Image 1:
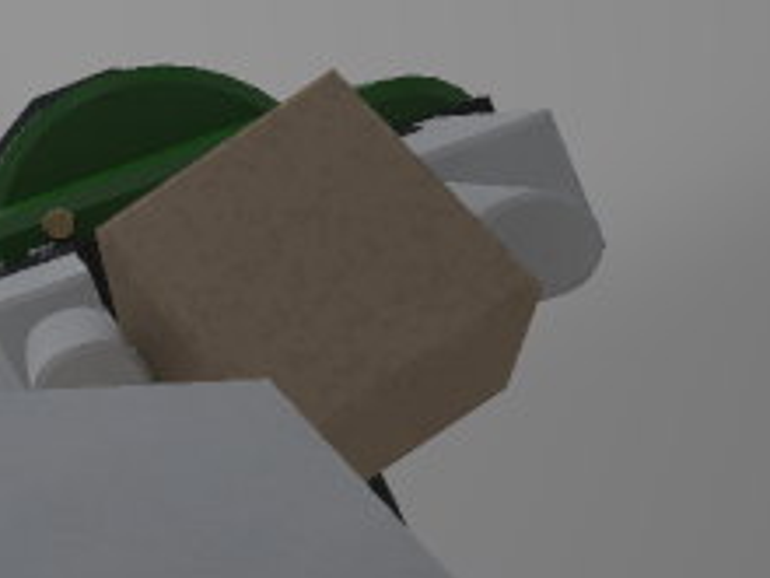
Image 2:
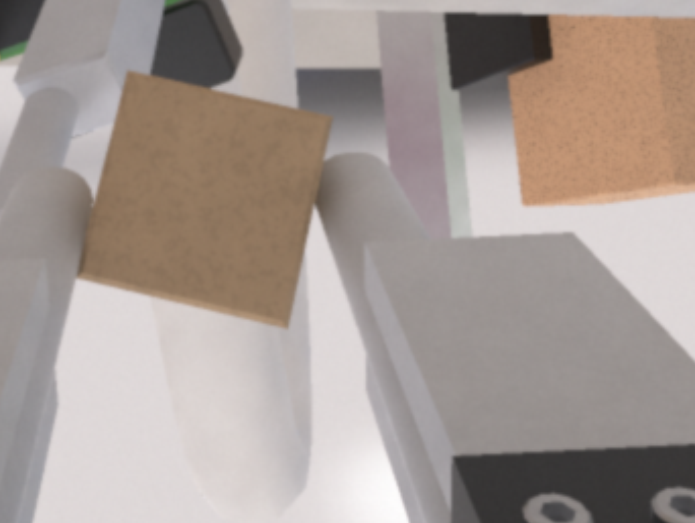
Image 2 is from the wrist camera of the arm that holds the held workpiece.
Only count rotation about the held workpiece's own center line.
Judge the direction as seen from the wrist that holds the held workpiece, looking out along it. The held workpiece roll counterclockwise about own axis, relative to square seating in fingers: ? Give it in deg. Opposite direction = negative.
-15.9
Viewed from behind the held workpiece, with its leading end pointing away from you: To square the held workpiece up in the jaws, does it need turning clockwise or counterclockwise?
counterclockwise
